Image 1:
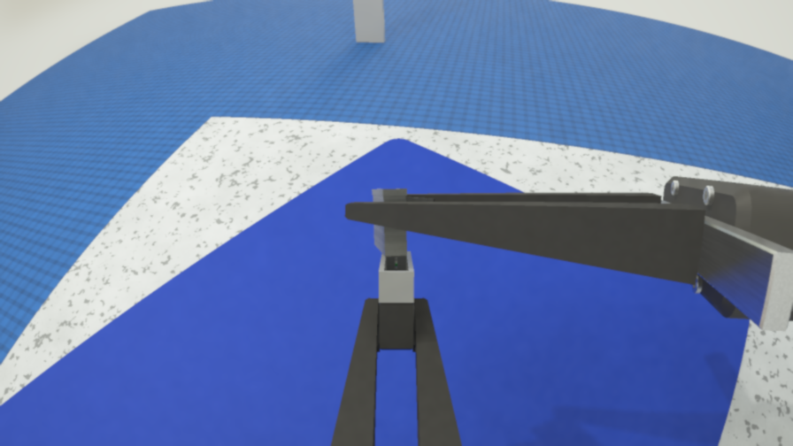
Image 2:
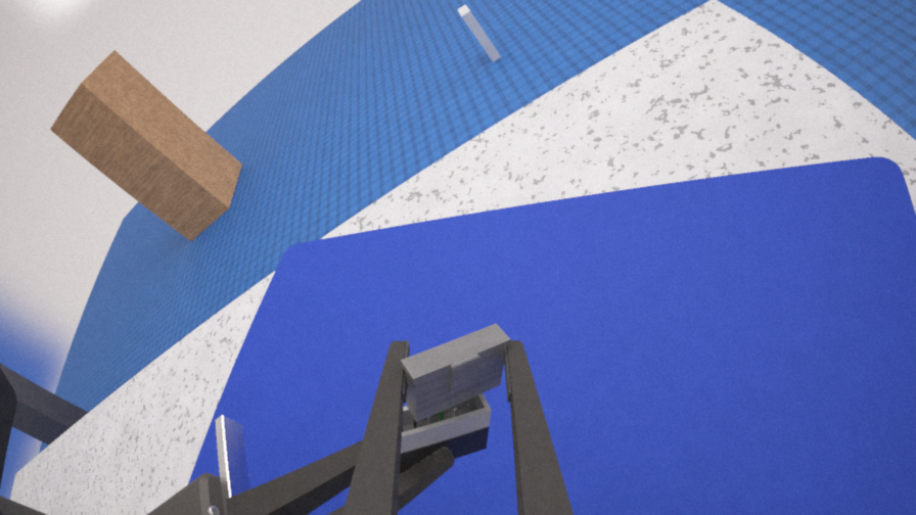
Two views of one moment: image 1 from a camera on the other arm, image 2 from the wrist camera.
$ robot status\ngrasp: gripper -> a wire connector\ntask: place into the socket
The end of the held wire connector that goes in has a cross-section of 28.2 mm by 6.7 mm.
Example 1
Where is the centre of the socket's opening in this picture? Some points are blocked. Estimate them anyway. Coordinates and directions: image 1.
(396, 260)

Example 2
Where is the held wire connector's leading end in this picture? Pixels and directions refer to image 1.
(389, 250)

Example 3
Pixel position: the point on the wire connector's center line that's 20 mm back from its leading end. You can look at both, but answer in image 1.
(387, 189)

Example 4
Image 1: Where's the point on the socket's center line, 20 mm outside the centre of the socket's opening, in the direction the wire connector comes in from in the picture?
(396, 196)

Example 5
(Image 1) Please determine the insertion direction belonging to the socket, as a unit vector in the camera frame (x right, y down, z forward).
[0.00, 0.99, 0.12]

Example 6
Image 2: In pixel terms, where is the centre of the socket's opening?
(435, 412)

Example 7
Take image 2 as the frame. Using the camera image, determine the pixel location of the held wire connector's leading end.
(454, 395)

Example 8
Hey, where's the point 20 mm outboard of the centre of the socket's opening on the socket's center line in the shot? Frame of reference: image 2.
(433, 370)

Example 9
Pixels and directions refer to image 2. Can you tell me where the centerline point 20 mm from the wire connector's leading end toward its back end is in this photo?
(457, 350)

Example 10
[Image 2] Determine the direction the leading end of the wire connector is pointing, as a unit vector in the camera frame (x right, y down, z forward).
[-0.05, 0.81, 0.59]

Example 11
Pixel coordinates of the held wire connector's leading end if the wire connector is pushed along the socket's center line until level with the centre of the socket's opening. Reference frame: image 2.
(454, 399)

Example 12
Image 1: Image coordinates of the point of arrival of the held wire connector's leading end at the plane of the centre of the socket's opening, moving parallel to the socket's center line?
(389, 256)

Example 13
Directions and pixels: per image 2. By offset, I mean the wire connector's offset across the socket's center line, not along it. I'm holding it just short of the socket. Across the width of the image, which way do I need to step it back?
To the left.

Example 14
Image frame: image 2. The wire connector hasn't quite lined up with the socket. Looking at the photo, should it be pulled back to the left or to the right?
It should be pulled back to the left.

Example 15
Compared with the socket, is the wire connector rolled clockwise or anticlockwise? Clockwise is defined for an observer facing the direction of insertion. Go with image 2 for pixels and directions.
Anticlockwise

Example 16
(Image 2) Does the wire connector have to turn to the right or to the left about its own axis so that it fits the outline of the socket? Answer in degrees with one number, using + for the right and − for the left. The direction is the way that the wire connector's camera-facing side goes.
-9.3

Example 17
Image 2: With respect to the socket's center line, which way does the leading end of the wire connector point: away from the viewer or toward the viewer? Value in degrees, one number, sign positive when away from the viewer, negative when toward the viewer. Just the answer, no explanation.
-2.1

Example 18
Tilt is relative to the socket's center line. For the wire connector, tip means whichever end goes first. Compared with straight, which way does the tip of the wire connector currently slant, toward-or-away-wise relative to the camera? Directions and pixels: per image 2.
Toward the camera

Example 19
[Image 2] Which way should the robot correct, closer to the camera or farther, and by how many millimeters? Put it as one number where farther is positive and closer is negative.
-5 mm

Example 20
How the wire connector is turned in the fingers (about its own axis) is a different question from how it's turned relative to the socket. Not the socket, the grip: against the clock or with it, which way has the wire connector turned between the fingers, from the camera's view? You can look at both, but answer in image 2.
against

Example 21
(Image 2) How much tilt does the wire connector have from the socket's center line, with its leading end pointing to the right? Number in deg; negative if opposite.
-1.7
